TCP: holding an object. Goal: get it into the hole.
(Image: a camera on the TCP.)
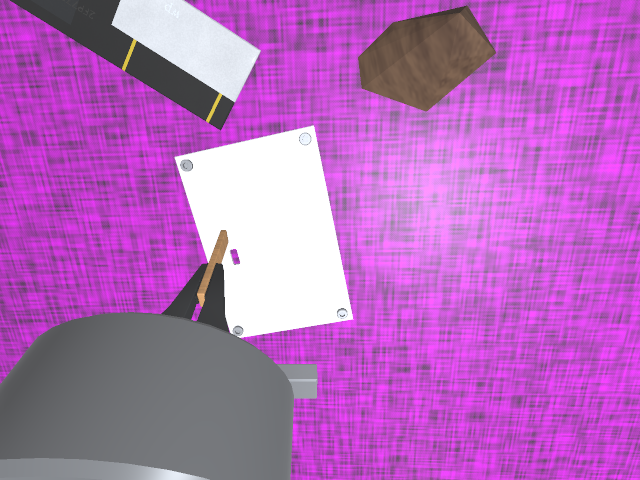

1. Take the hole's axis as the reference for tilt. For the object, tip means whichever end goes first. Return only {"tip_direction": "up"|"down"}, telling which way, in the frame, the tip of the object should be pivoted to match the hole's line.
{"tip_direction": "down"}
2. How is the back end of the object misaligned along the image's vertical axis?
Tilted down
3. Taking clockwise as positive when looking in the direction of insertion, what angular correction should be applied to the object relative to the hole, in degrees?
-13°
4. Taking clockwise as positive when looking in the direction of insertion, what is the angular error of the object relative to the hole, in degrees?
13°
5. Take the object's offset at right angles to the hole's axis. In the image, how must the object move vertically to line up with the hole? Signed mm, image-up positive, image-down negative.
-14 mm
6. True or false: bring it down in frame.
True
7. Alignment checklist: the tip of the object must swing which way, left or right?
right
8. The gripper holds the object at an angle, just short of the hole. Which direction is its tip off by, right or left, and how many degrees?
Left, 2 degrees
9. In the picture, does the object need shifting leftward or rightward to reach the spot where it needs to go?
It needs shifting rightward.
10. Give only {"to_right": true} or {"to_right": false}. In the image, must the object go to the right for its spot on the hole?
{"to_right": true}
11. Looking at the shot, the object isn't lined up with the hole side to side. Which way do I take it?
Right
